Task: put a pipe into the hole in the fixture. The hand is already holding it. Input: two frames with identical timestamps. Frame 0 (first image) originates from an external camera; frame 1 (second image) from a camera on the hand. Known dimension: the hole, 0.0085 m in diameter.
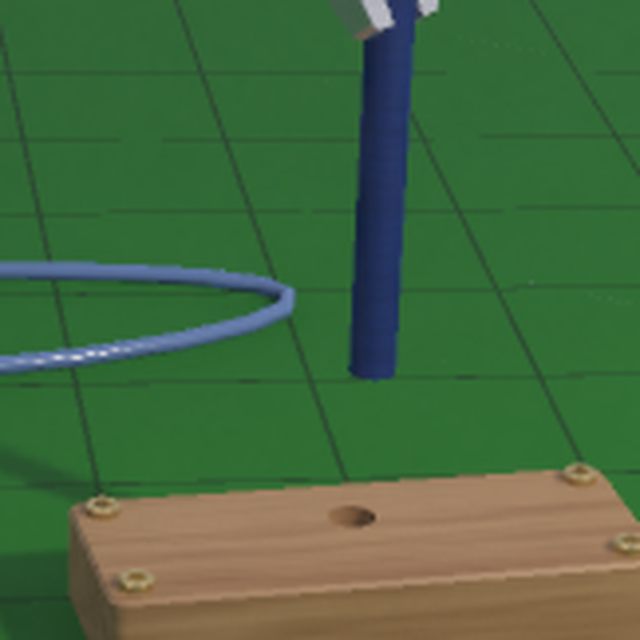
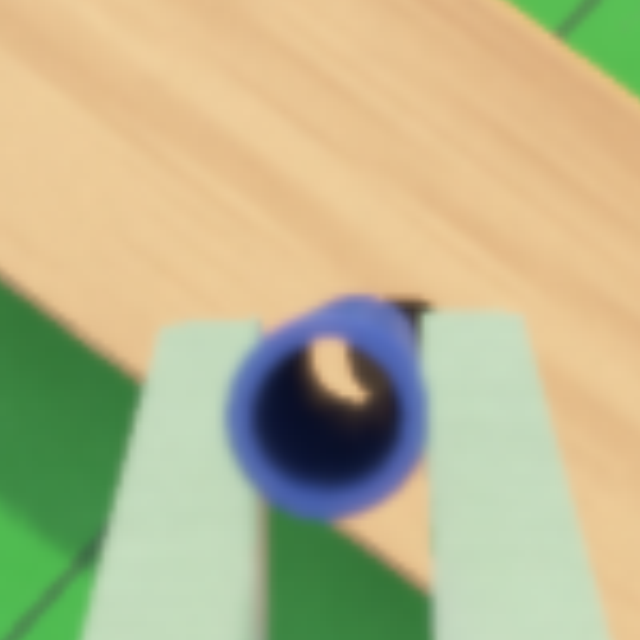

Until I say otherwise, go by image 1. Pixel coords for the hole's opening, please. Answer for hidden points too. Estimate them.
(351, 516)

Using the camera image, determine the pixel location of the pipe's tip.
(372, 371)

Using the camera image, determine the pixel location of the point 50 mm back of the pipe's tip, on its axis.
(386, 81)

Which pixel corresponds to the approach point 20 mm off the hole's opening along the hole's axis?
(356, 409)

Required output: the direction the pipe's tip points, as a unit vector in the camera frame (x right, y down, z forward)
[-0.06, 0.85, 0.52]

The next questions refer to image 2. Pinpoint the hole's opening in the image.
(402, 352)

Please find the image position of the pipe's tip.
(358, 353)

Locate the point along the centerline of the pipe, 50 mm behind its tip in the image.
(346, 377)

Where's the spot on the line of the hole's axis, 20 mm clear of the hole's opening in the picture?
(410, 355)

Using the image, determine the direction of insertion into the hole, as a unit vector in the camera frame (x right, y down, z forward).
[-0.06, 0.00, 1.00]

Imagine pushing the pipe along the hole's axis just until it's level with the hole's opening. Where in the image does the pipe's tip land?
(353, 350)

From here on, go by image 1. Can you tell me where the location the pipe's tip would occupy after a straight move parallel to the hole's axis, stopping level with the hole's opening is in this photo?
(365, 510)

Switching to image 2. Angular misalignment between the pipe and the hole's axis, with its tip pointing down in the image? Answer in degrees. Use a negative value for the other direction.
-1

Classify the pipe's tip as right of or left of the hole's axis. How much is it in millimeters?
left, 3.7 mm

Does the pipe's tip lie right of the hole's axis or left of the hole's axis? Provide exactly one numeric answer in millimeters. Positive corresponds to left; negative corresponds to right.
3.7

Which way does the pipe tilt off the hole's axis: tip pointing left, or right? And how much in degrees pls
right, 1°

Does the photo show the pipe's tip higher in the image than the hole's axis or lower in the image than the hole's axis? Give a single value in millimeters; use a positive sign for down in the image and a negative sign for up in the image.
-0.1
